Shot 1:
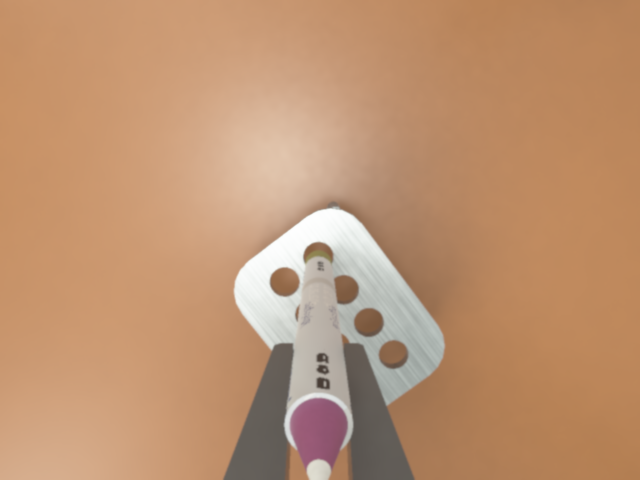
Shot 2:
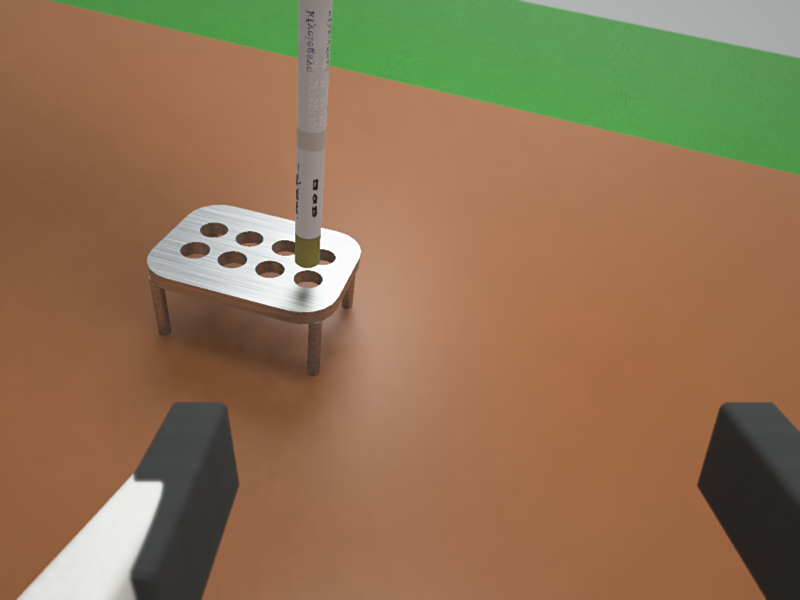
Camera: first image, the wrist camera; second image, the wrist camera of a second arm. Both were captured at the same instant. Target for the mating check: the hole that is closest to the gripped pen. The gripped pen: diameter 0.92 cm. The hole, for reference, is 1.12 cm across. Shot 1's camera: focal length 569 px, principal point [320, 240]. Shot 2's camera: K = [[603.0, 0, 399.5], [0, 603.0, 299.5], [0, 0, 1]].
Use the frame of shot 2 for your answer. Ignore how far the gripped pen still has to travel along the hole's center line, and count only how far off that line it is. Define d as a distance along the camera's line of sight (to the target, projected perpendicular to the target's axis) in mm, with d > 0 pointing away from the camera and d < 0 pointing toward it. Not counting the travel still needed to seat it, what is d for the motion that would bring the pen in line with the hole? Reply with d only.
-1

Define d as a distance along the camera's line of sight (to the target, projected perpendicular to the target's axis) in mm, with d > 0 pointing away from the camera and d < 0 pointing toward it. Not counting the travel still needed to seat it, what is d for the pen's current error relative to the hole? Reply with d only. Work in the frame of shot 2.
1

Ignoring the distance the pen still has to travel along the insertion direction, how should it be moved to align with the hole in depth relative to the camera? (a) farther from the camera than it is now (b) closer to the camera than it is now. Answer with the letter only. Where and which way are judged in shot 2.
b

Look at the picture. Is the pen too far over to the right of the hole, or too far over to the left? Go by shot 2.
left

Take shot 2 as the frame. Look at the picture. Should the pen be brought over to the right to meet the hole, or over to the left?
right
